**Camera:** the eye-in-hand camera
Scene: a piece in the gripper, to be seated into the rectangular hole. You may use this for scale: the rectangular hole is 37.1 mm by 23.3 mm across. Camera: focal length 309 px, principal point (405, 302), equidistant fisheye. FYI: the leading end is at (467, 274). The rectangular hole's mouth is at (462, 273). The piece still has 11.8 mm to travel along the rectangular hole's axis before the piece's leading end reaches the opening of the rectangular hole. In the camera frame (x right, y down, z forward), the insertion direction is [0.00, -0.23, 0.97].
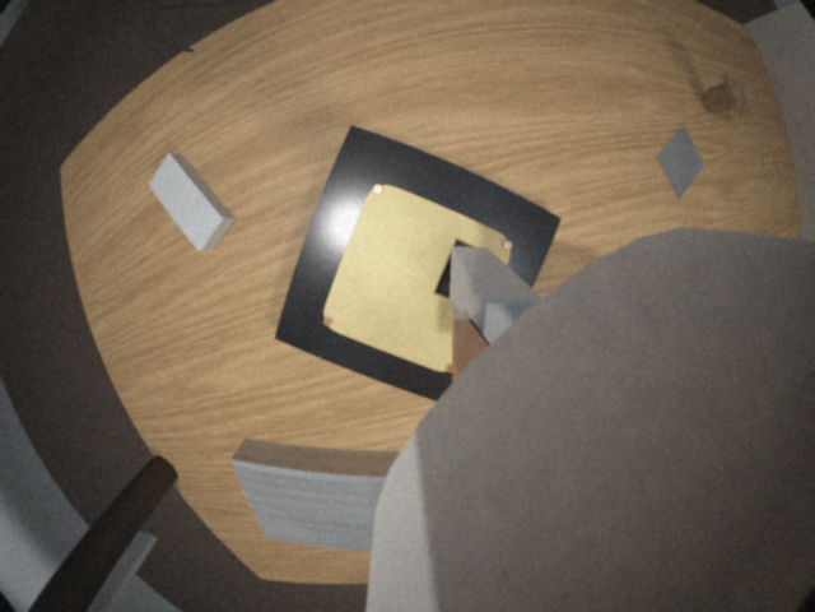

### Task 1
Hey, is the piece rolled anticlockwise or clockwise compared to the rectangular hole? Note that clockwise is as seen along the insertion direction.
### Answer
Anticlockwise
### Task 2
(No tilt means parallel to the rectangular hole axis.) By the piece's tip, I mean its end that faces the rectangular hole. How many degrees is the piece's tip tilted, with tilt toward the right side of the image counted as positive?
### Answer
2°
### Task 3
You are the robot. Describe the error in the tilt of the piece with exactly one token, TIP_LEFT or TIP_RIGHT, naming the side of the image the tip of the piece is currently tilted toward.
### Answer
TIP_RIGHT
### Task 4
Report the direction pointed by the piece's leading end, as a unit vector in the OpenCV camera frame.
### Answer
[0.03, -0.36, 0.93]
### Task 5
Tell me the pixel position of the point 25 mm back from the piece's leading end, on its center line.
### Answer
(475, 287)
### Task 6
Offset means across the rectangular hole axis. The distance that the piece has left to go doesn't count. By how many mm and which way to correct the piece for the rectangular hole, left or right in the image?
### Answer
1 mm left
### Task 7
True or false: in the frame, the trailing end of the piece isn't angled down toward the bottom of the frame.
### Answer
False
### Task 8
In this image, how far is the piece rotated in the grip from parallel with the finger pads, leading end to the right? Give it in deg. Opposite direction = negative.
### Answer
2
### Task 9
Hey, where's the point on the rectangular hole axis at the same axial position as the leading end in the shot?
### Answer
(465, 276)
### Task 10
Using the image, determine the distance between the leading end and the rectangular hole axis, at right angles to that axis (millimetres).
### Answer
2
